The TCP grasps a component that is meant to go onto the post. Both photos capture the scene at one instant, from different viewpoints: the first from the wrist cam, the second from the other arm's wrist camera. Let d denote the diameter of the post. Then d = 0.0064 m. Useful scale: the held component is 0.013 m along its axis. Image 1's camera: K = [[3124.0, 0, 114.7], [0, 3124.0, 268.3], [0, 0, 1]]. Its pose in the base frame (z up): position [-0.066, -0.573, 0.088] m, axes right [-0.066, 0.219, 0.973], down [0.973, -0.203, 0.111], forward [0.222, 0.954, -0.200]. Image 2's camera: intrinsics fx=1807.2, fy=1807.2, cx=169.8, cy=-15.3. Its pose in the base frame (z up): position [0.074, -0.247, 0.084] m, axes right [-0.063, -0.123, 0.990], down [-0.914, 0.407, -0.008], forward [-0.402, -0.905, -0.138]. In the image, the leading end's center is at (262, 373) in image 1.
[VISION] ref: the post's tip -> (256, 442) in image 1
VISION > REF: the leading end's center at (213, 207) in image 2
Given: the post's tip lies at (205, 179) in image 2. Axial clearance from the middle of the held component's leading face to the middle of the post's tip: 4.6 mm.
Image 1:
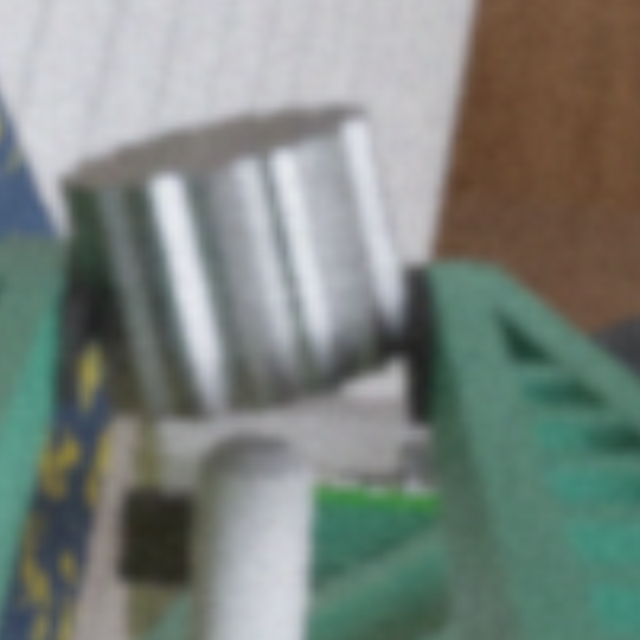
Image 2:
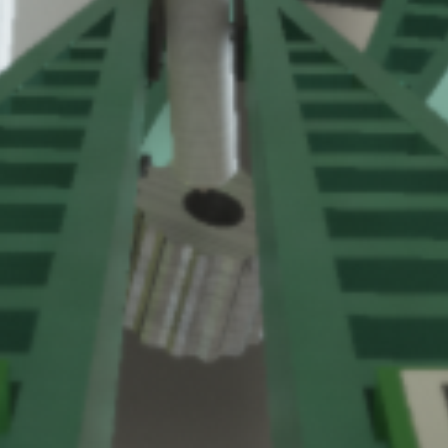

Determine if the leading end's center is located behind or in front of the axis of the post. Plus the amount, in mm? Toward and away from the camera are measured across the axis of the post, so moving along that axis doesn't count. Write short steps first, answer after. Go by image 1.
Image 1: leading end at (262, 373), post at (256, 442)
Image 2: leading end at (213, 207), post at (205, 179)
Let g be the gap along the axis, d the offset away from image 1's camera, and s the offset to the right in image 1
s ≈ 0.1 mm
In image 1 it looks 3.8 mm out along the axis: 0.96 g + 0.27 d = 3.8
In image 2 it looks 0.7 mm across the axis (right is positive): -0.29 d + 0.96 s = 0.7
Solving: g = 4.5 mm, d = -2.1 mm
Answer: In front, 2.1 mm
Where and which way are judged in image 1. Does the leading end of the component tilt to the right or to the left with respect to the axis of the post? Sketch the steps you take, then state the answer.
Leading end at (262, 373)
10 mm back along its center line: (223, 199)
If it were straight, that would be at (274, 195)
The difference has a component of 50.3 px to the left
At about 18.41 px/mm, that's 50.3 / 18.41 = 2.7 mm
Its back end leans asin(2.7 / 10) = 16° that way, so its leading end points to the right
Answer: Right
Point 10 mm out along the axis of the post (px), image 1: (267, 269)
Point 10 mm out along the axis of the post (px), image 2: (209, 263)
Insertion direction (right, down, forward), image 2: [-0.05, -0.91, -0.40]
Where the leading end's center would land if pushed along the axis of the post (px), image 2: (211, 168)
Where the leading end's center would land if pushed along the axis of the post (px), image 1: (257, 454)
